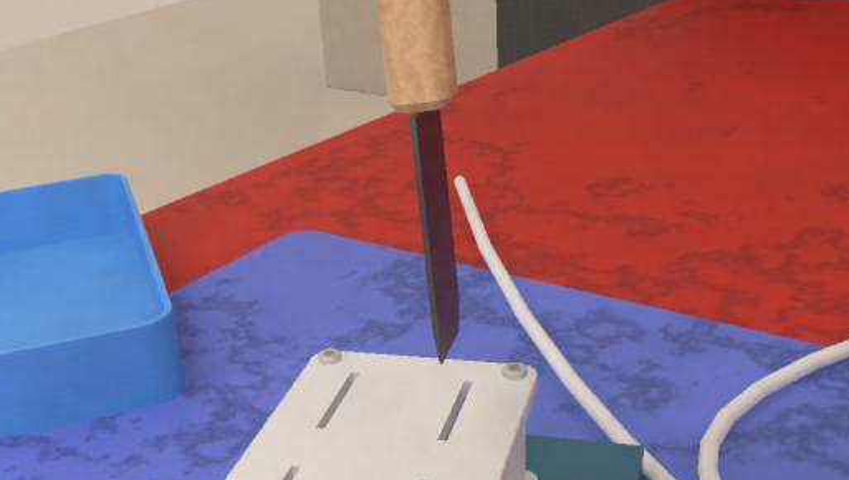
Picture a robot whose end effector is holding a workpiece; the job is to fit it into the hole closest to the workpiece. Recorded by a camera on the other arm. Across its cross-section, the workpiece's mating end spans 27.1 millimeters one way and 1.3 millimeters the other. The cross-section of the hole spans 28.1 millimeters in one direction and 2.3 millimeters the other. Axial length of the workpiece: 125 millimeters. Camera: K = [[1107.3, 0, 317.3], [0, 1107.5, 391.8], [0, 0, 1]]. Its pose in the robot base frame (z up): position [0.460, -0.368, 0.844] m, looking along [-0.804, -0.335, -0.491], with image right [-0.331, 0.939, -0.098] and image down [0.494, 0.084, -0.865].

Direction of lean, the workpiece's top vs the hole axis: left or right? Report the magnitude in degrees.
left, 3 deg

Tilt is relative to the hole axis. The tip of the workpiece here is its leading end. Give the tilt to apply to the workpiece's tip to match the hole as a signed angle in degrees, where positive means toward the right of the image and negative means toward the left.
-3°

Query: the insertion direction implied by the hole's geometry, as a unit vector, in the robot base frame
[0.00, 0.00, -1.00]

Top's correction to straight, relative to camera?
8° toward the camera.

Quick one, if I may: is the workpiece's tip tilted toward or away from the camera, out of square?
Toward

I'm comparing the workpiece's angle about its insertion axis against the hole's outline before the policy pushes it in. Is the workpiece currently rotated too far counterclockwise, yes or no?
Yes.

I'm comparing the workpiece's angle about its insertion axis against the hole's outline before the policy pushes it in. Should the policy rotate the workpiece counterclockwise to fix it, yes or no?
No.

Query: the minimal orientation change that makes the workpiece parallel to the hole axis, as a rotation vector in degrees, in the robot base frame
[-5, 7, 0]

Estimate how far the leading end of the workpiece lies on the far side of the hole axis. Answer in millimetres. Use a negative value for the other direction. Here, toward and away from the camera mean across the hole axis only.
-3

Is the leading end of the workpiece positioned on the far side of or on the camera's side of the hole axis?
camera's side

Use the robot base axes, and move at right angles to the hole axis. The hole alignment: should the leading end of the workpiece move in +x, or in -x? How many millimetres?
-x, 3 mm

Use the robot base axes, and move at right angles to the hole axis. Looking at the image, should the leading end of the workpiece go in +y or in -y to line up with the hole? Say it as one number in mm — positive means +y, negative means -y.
0

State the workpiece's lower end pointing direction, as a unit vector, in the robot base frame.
[0.13, 0.09, -0.99]
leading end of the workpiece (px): [450, 346]
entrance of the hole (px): [455, 409]
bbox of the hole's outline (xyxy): [437, 381, 473, 440]
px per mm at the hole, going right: 4.1
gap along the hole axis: 19 mm
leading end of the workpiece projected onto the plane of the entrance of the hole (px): [453, 415]
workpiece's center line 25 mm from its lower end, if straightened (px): [445, 246]
